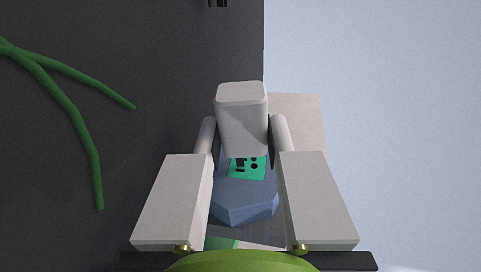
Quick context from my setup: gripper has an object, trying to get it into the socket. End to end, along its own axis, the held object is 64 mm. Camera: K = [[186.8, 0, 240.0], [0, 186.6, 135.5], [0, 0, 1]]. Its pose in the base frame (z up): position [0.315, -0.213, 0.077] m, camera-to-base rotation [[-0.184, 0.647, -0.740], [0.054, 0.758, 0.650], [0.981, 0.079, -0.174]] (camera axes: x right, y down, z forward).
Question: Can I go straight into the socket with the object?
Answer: Not yet. Turn the object 10° clockwise, as seen from its rear end. Then push it straight in.

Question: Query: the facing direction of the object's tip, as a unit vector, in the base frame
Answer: [-0.02, 1.00, 0.03]

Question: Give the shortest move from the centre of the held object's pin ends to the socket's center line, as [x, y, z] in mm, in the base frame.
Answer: [-0.1, 0.0, 0.1]

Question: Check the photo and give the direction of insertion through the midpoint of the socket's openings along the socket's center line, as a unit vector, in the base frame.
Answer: [0.00, 1.00, 0.00]

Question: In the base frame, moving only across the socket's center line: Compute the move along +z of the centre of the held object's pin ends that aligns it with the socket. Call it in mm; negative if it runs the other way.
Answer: +0.1

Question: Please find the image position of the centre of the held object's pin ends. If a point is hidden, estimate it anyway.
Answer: (246, 160)

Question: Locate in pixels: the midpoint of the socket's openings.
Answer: (247, 165)

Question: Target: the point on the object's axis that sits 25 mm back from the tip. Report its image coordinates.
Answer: (244, 138)

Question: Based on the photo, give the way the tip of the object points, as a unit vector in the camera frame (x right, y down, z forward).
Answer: [0.09, 0.75, 0.66]

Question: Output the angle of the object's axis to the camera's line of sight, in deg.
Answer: 41°

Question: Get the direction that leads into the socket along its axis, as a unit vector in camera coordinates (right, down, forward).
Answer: [0.05, 0.76, 0.65]

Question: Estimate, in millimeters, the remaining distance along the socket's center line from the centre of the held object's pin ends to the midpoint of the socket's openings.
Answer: 6.8 mm

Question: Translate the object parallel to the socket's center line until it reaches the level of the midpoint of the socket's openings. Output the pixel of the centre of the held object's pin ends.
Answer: (247, 165)
